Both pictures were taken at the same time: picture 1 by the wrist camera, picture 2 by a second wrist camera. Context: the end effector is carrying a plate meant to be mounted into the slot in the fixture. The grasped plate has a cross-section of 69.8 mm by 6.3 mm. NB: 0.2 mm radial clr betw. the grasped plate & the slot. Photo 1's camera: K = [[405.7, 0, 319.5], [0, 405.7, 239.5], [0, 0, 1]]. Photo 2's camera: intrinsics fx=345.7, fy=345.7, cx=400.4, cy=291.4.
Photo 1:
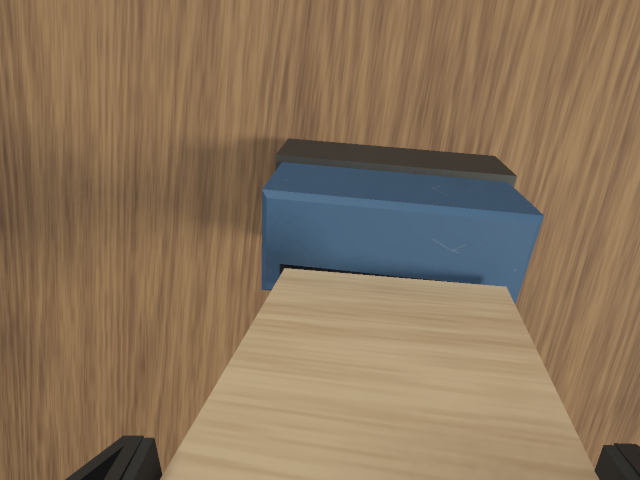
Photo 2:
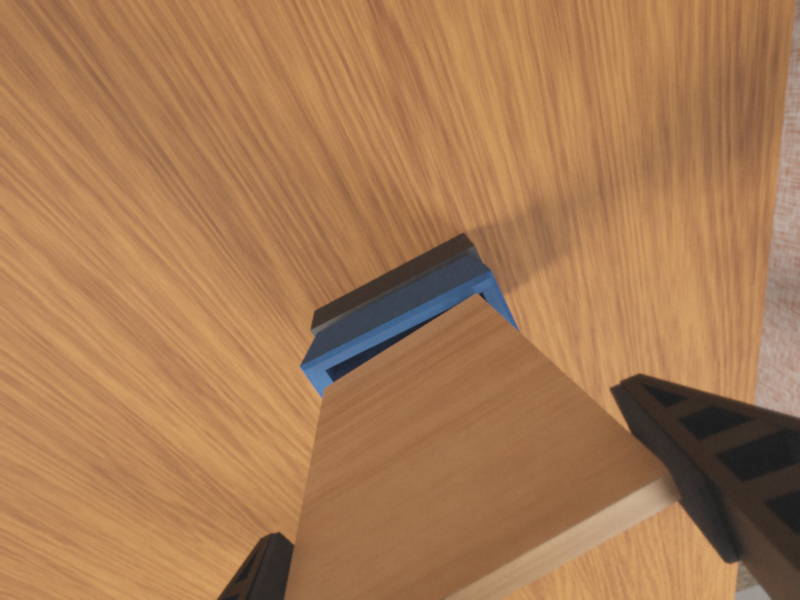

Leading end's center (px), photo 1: (389, 285)
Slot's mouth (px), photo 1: (383, 283)
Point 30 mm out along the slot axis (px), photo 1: (388, 342)
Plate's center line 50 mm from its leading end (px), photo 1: (383, 399)
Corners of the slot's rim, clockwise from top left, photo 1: (279, 263), (494, 286), (489, 303), (279, 280)
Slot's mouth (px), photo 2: (405, 339)
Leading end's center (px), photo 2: (403, 347)
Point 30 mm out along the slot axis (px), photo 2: (407, 380)
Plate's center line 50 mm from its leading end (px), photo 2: (426, 434)
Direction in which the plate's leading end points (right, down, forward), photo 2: [-0.11, -0.29, 0.95]
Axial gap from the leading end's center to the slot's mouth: 3.1 mm
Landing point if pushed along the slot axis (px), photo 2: (403, 343)
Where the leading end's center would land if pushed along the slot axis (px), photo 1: (389, 280)
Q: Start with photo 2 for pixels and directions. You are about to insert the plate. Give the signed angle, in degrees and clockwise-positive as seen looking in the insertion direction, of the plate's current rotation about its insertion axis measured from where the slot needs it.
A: -4°
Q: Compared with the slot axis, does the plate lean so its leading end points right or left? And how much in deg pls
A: Left, 5°
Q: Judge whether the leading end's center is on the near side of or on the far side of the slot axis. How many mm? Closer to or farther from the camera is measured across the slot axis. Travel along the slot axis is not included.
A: Far side, 1.9 mm
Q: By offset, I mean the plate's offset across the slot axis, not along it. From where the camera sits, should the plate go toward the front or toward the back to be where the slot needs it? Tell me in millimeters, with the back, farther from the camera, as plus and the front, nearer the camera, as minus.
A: -1.9 mm
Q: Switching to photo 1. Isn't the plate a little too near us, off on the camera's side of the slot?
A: Yes
